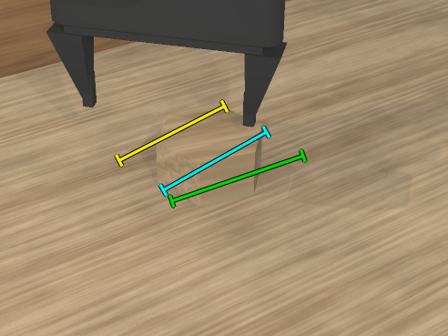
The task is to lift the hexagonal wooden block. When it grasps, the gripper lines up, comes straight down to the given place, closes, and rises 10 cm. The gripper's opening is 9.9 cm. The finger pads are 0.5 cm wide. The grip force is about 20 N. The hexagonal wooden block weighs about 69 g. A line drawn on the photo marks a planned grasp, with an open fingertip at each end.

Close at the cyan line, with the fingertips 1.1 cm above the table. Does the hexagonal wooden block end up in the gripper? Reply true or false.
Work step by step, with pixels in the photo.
Open fingertips: [163, 190] and [266, 132]
Way in: clear.
The fingers overlap it by 2.2 cm from their tips.
Width at the pads: 6.3 cm
Once gripped, the pads press on it head-on.
Weight: about 69 g
Center of mass: [210, 154], 0.2 cm horizontally from the middle of where it's gripped
The pads can hold that.
Answer: true
